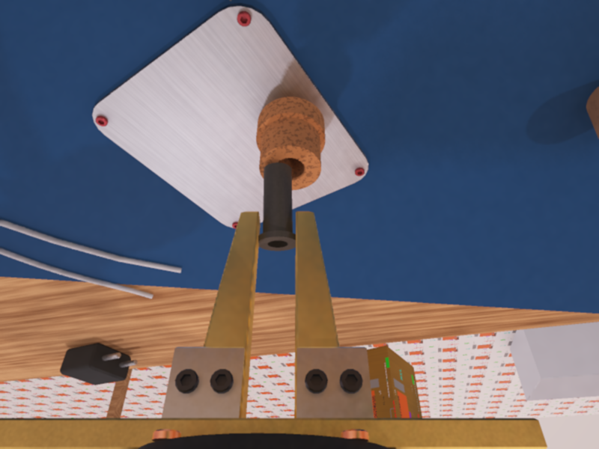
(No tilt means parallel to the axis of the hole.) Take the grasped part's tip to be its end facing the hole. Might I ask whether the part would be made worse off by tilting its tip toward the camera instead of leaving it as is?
Yes
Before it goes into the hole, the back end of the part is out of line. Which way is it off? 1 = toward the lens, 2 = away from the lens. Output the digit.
2
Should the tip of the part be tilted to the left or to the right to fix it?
The tip should be tilted to the right.
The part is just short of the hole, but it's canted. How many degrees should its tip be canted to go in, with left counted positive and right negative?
-2°
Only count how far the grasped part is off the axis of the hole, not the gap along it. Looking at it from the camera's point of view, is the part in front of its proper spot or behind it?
front
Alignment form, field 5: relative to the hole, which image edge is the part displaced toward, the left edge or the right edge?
Left edge
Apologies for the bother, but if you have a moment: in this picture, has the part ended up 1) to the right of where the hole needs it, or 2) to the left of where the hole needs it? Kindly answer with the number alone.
2
